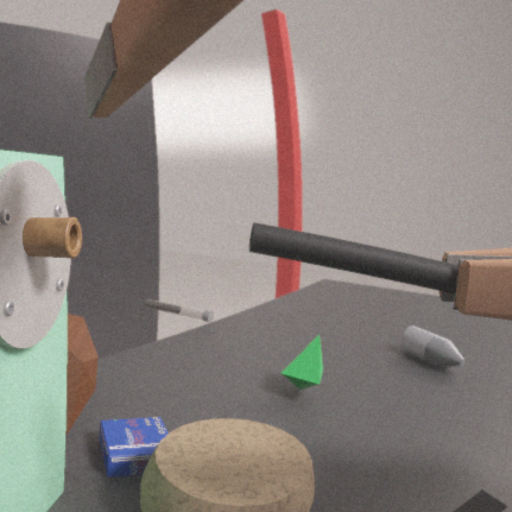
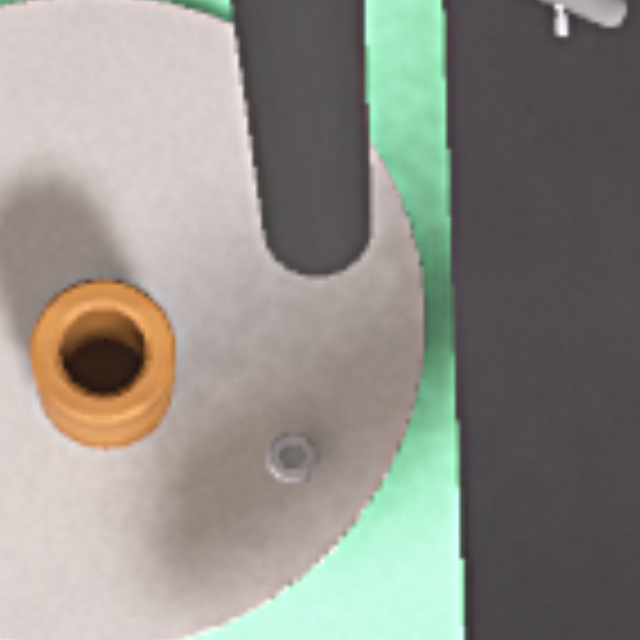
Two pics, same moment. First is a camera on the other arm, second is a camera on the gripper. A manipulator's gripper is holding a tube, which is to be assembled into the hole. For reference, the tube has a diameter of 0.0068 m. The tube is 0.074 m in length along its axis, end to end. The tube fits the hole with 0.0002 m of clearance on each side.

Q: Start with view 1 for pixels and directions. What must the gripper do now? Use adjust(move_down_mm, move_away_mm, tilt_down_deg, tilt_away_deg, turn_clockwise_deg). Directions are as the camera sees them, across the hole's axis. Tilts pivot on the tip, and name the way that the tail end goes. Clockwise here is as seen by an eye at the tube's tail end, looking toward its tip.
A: adjust(1.1, 14.4, -9, -6, 0)
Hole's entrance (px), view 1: (74, 237)
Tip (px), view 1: (251, 237)
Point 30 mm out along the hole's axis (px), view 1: (176, 240)
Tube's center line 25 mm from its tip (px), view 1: (349, 256)
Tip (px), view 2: (317, 225)
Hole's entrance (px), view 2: (102, 349)
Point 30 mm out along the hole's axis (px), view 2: (94, 264)
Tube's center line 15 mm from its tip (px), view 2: (308, 120)
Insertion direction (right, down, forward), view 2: [0.02, 0.13, 0.99]
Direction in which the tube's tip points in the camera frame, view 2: [0.12, 0.28, 0.95]
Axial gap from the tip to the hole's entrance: 51 mm
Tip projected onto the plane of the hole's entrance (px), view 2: (278, 378)
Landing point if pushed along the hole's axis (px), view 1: (53, 233)
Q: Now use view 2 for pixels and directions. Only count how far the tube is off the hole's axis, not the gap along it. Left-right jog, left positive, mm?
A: 14 mm
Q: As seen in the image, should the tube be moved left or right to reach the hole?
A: Left
